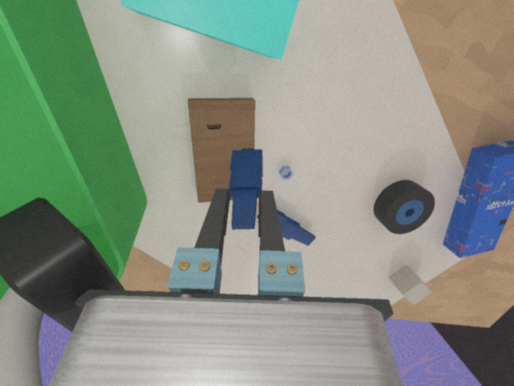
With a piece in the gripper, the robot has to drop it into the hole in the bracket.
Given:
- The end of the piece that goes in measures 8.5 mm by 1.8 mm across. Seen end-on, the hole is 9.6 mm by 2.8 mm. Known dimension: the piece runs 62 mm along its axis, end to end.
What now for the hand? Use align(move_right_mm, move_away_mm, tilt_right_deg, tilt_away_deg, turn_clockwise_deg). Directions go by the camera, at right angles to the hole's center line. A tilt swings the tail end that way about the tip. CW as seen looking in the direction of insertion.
align(-17.2, -15.4, 15, -15, 7)
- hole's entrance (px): (214, 126)
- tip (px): (248, 149)
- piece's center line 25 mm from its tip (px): (246, 175)
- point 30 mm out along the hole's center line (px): (216, 140)
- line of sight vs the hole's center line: 15°
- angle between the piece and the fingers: 0°
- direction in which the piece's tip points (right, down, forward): [0.02, -0.73, 0.68]
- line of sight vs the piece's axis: 38°
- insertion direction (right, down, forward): [-0.18, -0.48, 0.86]
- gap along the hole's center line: 17.0 mm
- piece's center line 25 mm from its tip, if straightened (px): (254, 164)
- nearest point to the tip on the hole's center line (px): (215, 134)
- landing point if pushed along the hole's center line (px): (244, 141)
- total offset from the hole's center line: 23.1 mm
